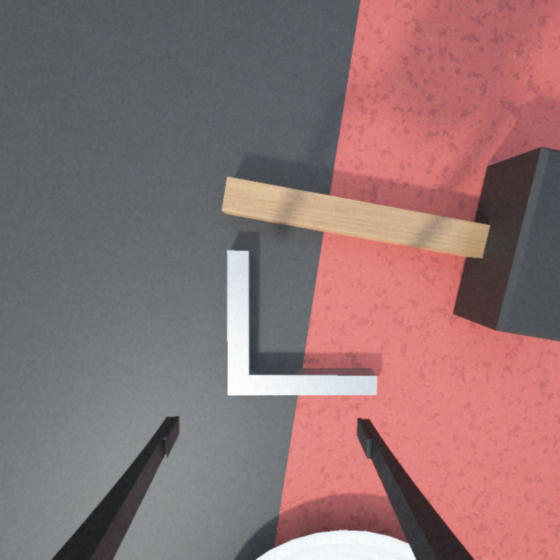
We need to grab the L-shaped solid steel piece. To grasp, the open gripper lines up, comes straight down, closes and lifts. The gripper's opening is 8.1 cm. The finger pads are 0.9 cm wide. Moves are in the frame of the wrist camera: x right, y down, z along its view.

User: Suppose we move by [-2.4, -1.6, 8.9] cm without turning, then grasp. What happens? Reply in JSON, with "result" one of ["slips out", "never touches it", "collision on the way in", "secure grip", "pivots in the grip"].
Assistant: {"result": "secure grip"}

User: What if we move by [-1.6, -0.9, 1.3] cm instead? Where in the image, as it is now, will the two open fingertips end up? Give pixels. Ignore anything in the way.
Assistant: [155, 394] and [318, 396]

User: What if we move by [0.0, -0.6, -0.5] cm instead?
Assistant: [175, 416] and [359, 417]

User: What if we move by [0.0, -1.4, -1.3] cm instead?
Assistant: [170, 404] and [363, 406]

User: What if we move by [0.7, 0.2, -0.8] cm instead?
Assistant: [189, 437] and [375, 438]

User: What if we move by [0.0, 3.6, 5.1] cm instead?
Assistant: [204, 447] and [337, 447]

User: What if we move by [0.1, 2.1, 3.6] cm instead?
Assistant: [200, 433] and [342, 434]

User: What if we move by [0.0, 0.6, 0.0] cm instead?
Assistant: [179, 438] and [356, 440]

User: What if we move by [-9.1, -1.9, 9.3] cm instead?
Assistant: [94, 343] and [204, 345]
